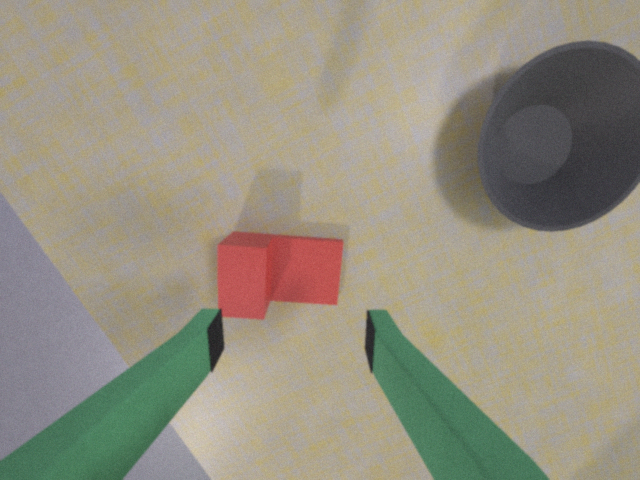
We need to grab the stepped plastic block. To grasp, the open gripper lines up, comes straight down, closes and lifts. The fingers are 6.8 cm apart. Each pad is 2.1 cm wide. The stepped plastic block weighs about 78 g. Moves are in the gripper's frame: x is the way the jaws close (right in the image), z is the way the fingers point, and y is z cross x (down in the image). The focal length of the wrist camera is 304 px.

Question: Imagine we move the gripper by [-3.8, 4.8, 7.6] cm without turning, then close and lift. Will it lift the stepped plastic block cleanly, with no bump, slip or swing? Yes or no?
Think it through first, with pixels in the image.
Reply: Open fingertips: [206, 331] and [296, 331]
Their height above the table: 2.1 cm
Way in: clear.
Between the pads: nothing. They close 0.9 cm to the side of it.
Answer: No
